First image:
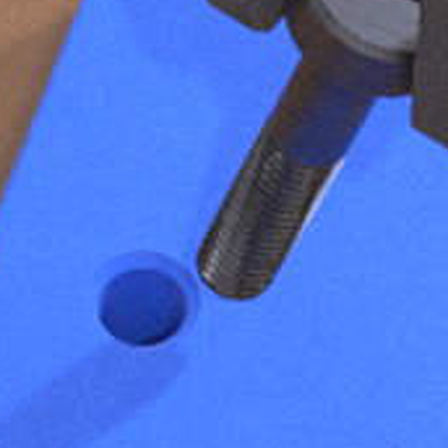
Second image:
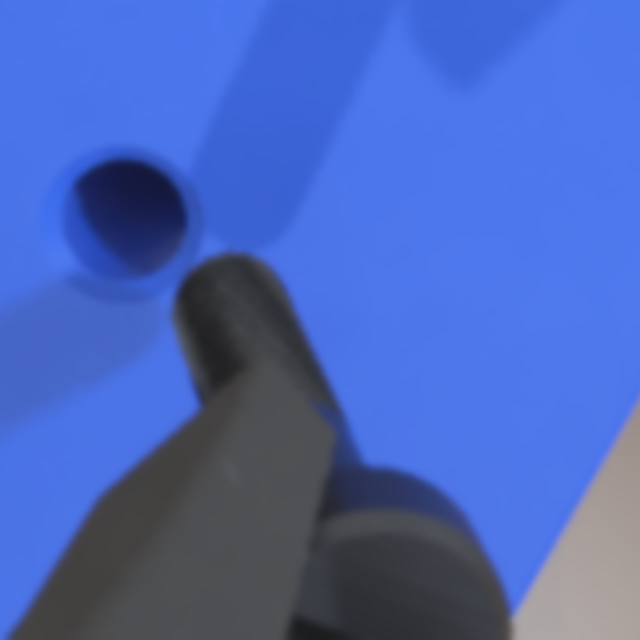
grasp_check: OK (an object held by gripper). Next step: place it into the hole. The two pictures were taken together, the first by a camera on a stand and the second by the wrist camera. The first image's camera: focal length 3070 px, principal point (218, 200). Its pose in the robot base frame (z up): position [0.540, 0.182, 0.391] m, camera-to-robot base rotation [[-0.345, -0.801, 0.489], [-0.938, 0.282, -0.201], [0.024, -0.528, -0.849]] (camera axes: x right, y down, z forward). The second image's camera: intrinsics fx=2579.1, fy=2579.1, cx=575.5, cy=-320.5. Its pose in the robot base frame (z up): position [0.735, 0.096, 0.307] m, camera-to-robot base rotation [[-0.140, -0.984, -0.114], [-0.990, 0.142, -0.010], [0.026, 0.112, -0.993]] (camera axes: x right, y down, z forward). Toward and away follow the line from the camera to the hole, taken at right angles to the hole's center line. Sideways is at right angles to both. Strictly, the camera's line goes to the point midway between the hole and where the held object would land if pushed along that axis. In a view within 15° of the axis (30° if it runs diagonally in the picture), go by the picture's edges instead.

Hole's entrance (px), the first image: (142, 300)
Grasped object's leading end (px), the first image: (233, 267)
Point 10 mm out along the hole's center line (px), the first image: (142, 247)
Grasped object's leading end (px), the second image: (228, 305)
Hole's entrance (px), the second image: (121, 225)
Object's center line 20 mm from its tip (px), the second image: (278, 432)
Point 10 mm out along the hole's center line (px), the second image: (99, 274)
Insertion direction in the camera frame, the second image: [-0.03, -0.11, 0.99]
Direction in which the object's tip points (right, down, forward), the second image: [-0.28, -0.15, 0.95]
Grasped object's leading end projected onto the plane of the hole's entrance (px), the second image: (241, 263)
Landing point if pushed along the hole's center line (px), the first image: (231, 310)
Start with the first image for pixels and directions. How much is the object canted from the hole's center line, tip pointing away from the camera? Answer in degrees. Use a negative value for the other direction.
-1
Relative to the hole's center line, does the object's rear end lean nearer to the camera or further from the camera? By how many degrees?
1° further
